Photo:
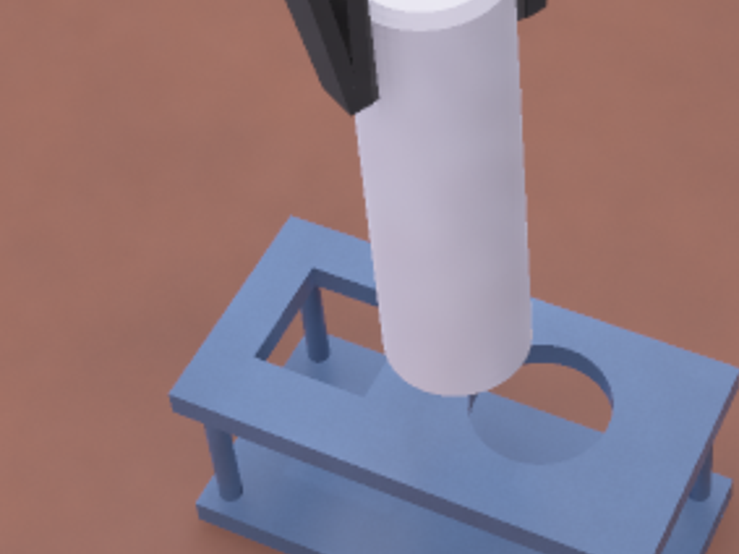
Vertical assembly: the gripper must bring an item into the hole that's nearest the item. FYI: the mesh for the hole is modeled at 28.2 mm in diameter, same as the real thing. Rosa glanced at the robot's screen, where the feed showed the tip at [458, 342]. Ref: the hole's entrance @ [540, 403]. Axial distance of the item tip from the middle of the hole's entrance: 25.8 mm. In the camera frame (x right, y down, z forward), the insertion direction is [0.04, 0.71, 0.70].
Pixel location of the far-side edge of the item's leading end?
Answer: [455, 293]
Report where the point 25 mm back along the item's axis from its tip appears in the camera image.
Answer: [450, 253]
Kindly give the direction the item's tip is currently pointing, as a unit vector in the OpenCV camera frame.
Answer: [0.04, 0.72, 0.69]
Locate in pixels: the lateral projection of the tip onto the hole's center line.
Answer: [537, 320]
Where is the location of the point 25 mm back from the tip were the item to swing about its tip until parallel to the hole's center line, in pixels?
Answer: [450, 255]
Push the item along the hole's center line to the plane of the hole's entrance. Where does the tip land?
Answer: [465, 424]
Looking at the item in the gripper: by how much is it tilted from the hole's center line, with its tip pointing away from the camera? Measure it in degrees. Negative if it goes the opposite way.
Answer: -1
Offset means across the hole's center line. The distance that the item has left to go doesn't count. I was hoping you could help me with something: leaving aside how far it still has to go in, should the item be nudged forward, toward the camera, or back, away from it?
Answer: back
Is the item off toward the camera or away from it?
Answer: toward
